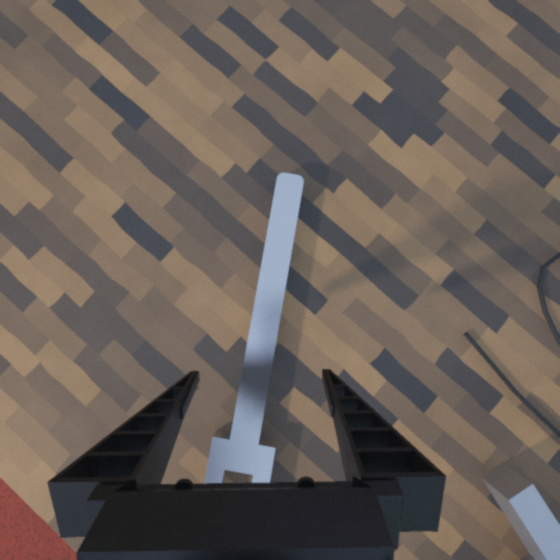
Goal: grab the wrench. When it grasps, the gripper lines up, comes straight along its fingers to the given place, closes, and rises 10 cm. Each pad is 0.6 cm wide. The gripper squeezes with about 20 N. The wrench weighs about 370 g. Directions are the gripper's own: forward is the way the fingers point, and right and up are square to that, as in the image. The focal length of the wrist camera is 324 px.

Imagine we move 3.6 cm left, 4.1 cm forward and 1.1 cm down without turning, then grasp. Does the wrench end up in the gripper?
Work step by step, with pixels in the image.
Open fingertips: [159, 357] and [258, 355]
Their height above the table: 0.2 cm
Way in: a finger hits the wrench at [259, 366].
Answer: No

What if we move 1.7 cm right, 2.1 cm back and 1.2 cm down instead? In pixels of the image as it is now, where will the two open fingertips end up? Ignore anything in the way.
[226, 421] and [361, 419]
